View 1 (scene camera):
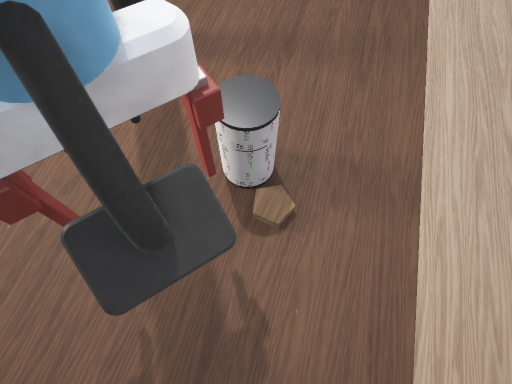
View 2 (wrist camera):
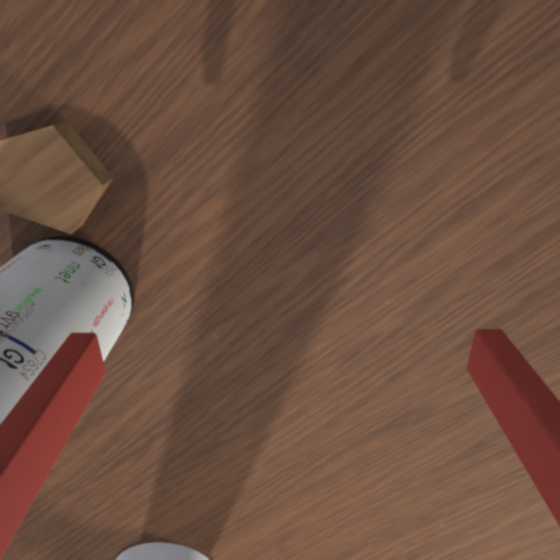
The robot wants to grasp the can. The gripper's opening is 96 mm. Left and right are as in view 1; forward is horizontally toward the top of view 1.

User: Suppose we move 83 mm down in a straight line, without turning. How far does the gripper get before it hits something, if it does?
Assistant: All the way
